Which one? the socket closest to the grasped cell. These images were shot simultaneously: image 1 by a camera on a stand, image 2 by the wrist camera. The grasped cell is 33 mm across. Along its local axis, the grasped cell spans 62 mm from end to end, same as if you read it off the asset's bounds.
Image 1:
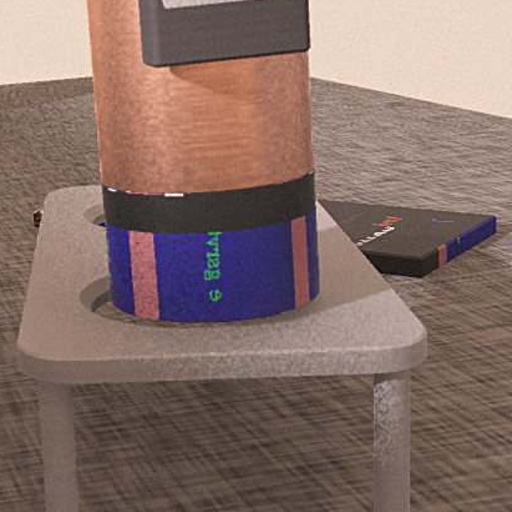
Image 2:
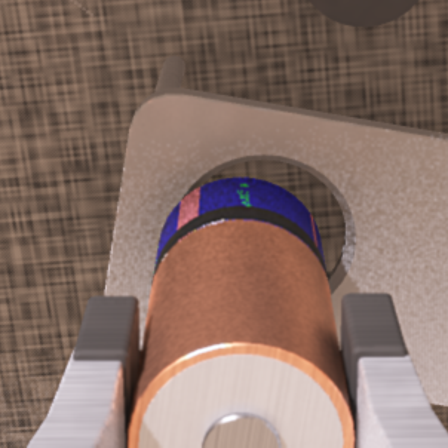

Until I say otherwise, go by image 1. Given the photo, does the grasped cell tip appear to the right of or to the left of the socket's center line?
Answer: right
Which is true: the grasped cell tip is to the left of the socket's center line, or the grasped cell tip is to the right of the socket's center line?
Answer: right
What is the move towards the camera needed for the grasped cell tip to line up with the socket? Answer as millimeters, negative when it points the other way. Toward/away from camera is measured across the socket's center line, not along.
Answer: -4.0
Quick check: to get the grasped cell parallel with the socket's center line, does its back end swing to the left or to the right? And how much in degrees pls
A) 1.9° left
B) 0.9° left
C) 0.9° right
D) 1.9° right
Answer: D
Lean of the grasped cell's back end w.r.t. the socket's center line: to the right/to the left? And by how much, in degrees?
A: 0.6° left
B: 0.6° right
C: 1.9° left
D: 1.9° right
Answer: C
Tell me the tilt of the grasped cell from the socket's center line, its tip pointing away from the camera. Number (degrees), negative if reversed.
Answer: -1.4
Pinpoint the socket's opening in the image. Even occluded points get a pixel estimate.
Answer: (192, 292)
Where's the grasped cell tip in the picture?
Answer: (214, 294)
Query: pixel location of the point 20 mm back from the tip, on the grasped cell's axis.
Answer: (205, 172)
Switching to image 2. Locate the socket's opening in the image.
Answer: (263, 240)
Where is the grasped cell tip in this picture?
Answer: (240, 252)
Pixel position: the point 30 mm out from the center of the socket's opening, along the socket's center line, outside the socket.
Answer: (262, 321)
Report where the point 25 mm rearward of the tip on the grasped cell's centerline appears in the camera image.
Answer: (240, 316)
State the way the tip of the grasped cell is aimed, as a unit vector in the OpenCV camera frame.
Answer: [-0.02, -0.27, 0.96]
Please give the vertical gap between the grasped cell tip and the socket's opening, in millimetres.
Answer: 0.8
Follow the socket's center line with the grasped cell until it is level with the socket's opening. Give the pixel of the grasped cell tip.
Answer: (240, 250)
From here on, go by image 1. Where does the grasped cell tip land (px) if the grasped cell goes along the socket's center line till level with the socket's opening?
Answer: (214, 299)
